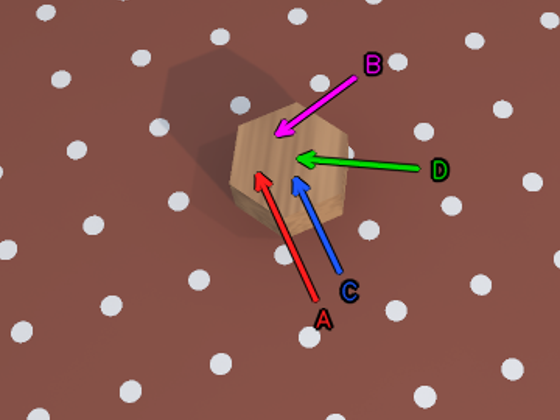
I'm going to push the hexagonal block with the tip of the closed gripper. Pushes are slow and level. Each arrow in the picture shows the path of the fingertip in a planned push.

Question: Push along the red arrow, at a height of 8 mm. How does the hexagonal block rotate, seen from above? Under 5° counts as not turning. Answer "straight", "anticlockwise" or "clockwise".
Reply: clockwise
